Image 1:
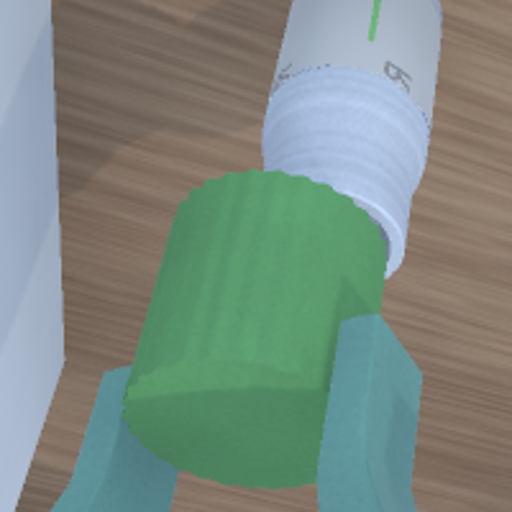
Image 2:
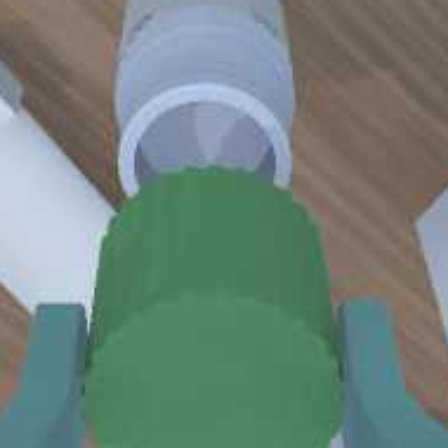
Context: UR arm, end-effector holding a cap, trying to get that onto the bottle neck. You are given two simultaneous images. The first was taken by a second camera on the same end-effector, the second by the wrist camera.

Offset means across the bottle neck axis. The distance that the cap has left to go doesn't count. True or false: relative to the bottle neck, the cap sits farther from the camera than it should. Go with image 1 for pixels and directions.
False
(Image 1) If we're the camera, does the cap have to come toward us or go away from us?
away from us
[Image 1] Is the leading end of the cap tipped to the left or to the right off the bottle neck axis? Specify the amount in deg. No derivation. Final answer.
0 degrees
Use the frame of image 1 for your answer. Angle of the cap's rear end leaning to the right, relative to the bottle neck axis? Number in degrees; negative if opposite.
0
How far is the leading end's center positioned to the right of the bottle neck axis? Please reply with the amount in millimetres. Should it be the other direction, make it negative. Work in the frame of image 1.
-6.2
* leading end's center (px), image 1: (281, 247)
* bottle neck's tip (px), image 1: (328, 243)
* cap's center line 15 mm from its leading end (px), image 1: (262, 336)
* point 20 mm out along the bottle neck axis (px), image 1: (308, 355)
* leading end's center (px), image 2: (211, 266)
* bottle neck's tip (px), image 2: (205, 166)
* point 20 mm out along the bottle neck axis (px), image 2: (205, 246)
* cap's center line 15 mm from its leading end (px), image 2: (212, 333)
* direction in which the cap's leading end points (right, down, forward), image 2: [-0.03, -0.56, 0.83]
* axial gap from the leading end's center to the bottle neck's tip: 8.8 mm
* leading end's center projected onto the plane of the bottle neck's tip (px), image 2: (211, 231)
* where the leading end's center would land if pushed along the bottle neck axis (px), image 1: (290, 199)
